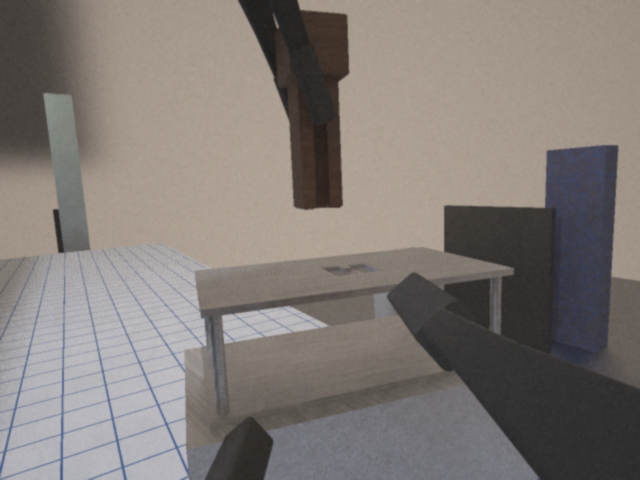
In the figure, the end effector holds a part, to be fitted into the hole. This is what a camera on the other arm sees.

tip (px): (317, 208)
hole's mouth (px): (351, 268)
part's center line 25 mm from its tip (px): (315, 160)
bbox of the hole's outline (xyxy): [323, 262, 380, 275]
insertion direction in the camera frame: [0.04, 0.99, 0.14]
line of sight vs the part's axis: 86.7°
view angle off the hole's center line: 78.0°
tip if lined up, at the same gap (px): (349, 207)
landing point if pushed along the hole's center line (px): (320, 265)
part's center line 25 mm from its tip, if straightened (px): (315, 160)
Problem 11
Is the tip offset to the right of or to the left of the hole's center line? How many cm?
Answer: 1.63 cm left
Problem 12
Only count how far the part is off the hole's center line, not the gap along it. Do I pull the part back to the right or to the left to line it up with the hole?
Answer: right
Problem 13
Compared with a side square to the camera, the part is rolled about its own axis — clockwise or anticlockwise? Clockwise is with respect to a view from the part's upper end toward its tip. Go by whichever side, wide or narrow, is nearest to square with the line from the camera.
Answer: anticlockwise
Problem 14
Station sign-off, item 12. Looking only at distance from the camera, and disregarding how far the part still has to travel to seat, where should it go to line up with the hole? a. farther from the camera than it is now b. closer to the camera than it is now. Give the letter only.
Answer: b
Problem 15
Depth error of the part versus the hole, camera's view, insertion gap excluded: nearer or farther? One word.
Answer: farther
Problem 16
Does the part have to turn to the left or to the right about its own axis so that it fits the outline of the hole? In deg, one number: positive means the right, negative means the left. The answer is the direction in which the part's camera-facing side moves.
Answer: 1.5
